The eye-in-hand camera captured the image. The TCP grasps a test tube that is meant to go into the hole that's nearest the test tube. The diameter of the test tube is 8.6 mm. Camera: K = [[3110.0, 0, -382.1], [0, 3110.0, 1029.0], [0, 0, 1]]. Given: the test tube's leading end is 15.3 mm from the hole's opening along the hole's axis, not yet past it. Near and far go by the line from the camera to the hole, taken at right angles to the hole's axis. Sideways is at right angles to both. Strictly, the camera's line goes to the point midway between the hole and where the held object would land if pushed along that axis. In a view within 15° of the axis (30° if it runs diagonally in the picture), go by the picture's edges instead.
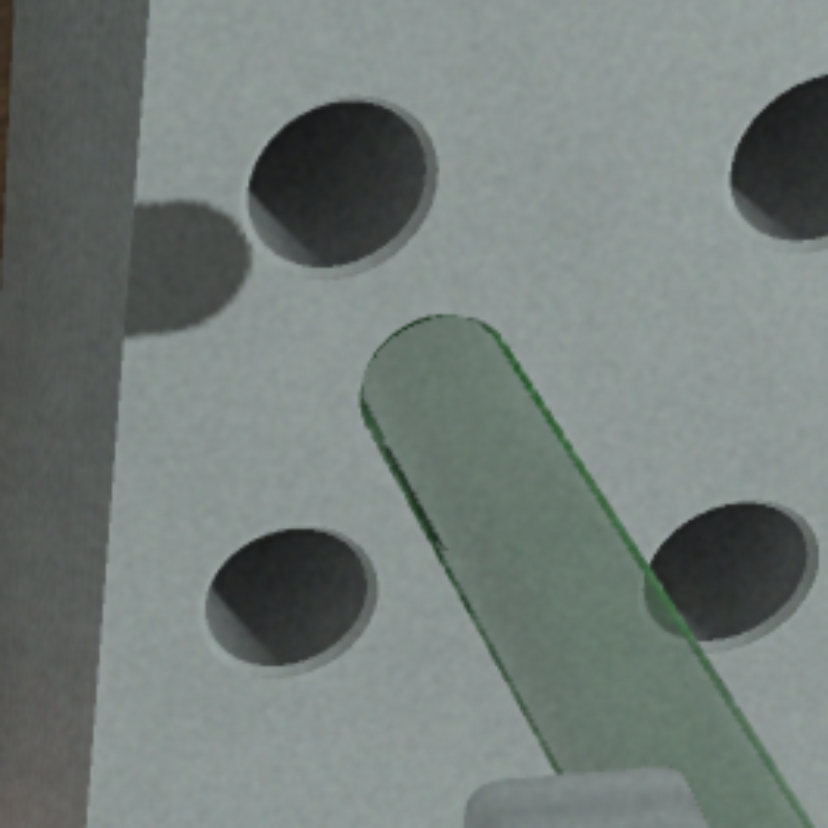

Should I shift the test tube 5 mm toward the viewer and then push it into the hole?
Not yet. Swing the test tube's back end 2.1° to the left, pivoting on its tip. Then make that move, and push it straight in.
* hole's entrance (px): [338, 190]
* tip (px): [431, 377]
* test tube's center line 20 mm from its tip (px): [545, 570]
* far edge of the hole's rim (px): [373, 258]
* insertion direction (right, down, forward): [-0.05, -0.65, 0.76]
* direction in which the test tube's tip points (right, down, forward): [-0.09, -0.65, 0.76]
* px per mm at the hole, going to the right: 18.0
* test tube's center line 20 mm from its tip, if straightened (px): [528, 571]
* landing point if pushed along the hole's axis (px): [367, 250]
